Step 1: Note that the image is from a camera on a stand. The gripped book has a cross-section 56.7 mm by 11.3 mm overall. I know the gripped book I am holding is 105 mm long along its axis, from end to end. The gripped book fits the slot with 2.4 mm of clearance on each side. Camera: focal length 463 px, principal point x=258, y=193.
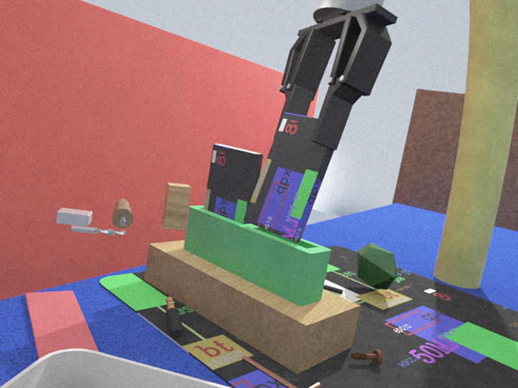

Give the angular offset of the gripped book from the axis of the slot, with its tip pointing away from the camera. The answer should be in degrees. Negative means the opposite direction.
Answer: -12
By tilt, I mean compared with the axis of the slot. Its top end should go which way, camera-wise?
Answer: Toward the camera.
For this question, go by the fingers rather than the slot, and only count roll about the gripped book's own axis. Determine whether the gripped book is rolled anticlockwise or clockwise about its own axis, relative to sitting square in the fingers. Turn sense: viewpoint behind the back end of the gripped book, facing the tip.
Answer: Anticlockwise
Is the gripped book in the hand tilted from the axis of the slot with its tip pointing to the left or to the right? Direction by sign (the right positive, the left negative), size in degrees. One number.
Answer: -11
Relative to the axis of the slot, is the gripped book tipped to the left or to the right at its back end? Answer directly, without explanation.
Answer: Right
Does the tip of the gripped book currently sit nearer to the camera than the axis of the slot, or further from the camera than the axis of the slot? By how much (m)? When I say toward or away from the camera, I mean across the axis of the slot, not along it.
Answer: Hard to tell from this view: probably between 0.005 m nearer and 0.010 m further. A closer look or another angle would help.
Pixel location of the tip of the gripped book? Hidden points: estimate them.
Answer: x=270, y=231
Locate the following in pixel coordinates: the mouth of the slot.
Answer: x=284, y=237
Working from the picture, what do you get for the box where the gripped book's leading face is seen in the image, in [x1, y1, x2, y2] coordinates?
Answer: [243, 220, 298, 242]
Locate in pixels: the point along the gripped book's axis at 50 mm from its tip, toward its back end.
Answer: x=290, y=177
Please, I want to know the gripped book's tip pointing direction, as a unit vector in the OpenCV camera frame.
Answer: [-0.36, 0.93, -0.04]
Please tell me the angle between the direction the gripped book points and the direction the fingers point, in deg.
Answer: 3°
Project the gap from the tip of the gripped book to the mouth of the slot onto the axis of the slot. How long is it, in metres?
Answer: 0.003 m
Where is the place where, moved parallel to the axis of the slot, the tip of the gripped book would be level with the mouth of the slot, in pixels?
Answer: x=269, y=235
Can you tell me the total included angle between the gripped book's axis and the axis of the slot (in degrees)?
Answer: 16°
